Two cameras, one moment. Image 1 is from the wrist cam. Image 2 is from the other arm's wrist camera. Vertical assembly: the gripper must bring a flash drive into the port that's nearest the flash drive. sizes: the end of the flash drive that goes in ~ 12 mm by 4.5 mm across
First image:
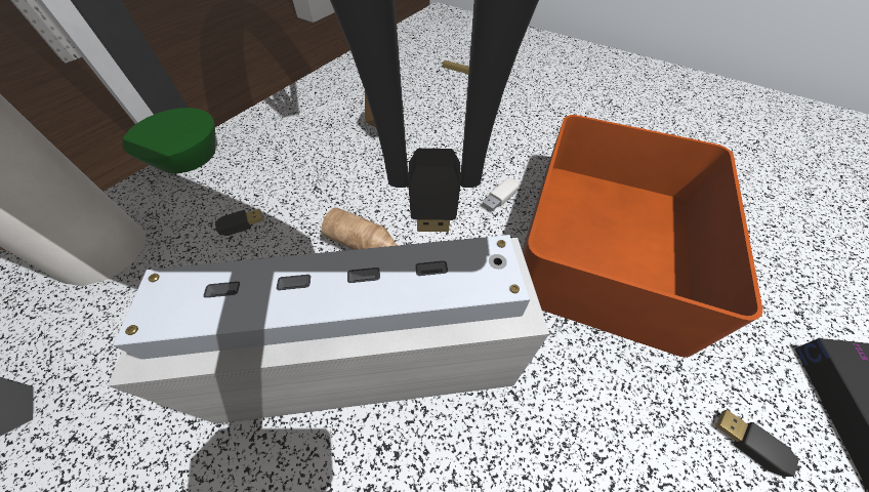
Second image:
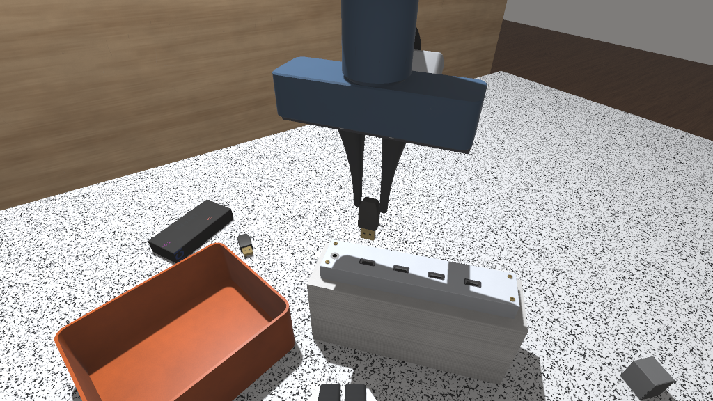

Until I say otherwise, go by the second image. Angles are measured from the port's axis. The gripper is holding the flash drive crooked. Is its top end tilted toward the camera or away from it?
away
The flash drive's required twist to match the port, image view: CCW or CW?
CCW
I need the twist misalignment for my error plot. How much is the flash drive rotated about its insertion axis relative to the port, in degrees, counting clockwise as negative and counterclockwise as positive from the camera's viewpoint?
-7°
